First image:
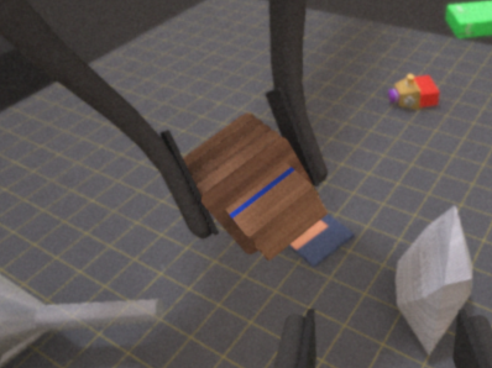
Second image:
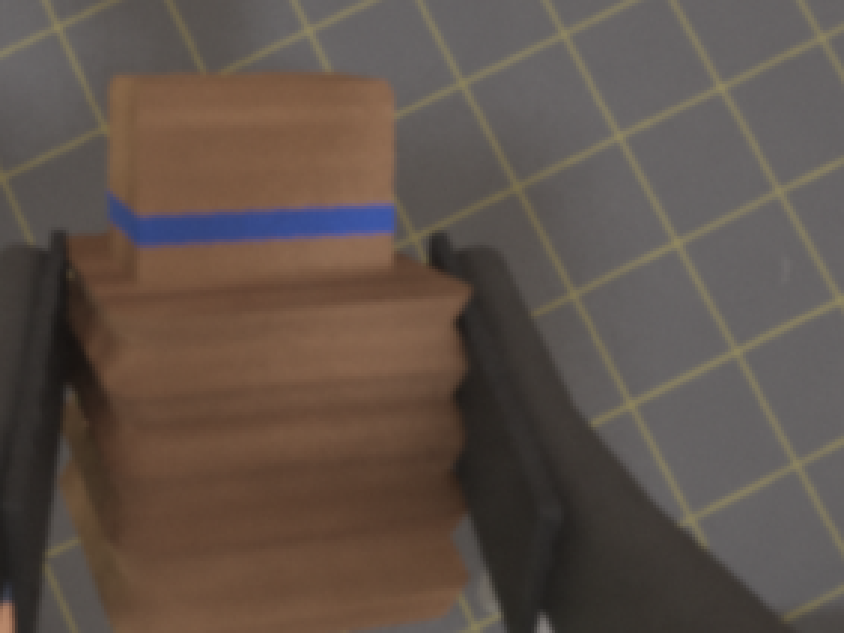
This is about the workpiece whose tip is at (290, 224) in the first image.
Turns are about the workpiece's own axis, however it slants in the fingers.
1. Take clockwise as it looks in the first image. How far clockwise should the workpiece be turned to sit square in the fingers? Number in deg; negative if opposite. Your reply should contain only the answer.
15
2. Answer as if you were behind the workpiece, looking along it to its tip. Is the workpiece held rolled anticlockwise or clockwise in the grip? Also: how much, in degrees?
clockwise, 15°
